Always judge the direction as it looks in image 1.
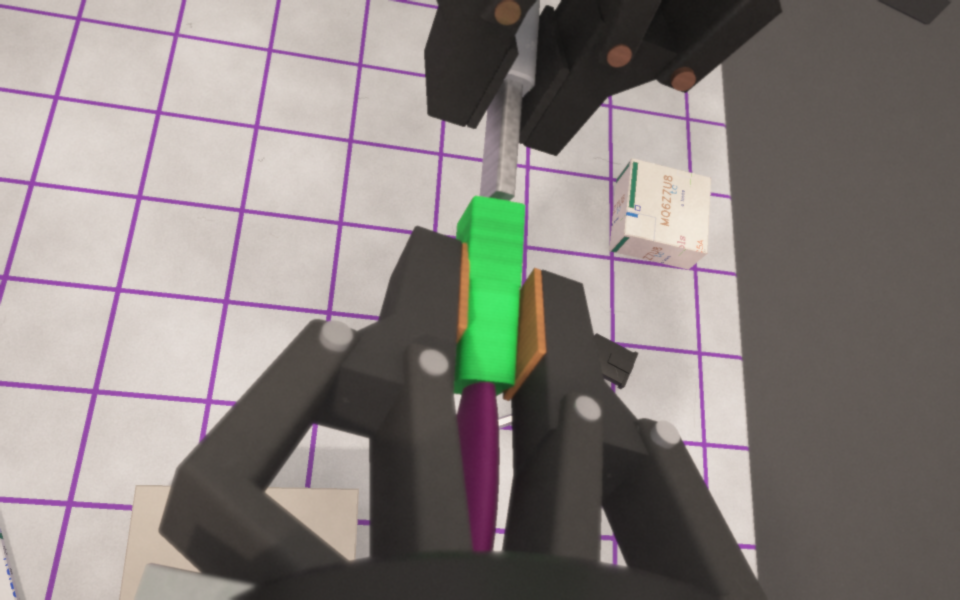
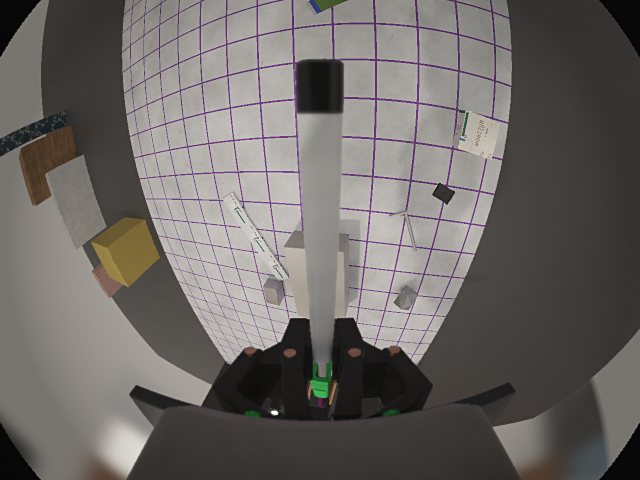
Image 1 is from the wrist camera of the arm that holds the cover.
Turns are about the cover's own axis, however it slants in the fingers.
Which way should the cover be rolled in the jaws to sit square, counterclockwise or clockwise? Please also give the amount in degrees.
Clockwise, 6.3 degrees
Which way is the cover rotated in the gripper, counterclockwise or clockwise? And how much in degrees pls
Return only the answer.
Counterclockwise, 6.3 degrees
